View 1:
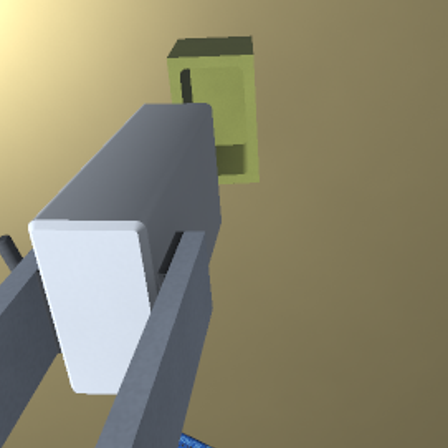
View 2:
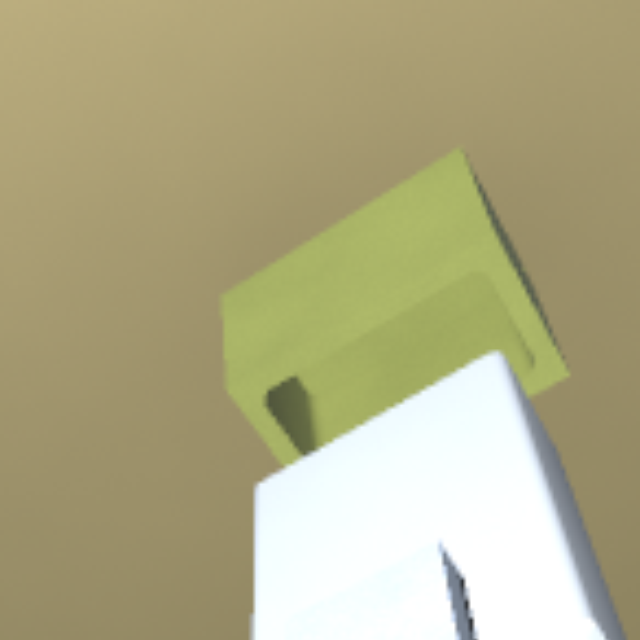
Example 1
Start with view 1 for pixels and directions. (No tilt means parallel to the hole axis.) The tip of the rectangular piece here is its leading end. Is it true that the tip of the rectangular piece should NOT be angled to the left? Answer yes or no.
no

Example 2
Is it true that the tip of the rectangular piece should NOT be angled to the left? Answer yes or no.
no

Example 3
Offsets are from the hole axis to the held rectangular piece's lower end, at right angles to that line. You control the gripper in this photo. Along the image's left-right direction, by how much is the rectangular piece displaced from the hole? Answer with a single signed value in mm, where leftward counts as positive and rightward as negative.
+7.2 mm

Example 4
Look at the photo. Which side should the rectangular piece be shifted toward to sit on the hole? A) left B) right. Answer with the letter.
B
